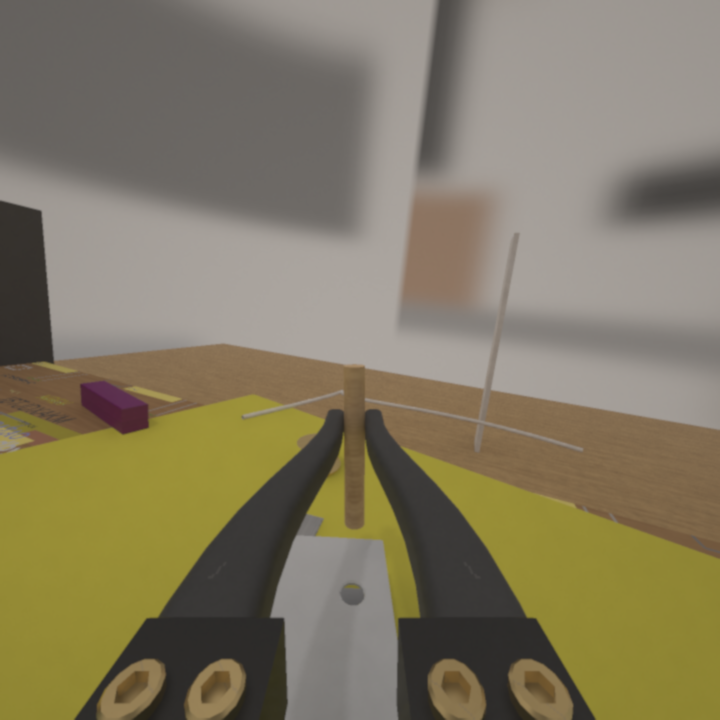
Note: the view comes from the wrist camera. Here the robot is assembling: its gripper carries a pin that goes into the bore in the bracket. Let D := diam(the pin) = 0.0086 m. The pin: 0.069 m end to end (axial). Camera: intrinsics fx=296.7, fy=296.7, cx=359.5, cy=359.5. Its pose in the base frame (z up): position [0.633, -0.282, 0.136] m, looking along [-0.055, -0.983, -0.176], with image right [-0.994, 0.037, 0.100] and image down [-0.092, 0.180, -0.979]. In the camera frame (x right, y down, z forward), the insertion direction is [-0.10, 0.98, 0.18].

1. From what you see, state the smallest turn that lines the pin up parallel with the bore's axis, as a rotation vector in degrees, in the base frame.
[-3, -6, 0]
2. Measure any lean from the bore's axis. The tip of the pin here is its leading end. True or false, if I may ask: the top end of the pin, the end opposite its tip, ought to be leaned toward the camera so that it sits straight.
True
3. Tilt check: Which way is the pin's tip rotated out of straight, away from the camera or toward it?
The tip is rotated 2° toward the camera.
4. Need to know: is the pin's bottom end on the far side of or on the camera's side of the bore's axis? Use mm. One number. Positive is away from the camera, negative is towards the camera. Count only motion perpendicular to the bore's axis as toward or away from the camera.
18
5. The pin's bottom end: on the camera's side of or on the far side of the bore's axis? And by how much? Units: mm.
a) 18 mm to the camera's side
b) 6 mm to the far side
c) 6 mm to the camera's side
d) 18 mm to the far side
d
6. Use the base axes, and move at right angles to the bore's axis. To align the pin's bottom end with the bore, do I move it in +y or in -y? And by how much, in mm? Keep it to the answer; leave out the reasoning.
+y, 18 mm
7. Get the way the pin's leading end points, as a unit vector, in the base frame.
[-0.10, 0.05, -0.99]
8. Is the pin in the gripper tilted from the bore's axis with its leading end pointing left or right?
Right
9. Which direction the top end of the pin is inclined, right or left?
It is inclined to the left.
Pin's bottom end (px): (354, 522)
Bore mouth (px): (352, 592)
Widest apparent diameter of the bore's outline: 24 px
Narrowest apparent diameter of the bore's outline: 22 px
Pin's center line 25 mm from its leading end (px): (354, 468)
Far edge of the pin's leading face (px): (355, 516)
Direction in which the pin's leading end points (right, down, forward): [0.00, 0.99, 0.13]
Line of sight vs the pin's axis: 54°
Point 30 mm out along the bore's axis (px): (360, 523)
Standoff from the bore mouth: 15 mm
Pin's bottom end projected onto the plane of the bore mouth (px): (351, 552)
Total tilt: 6°
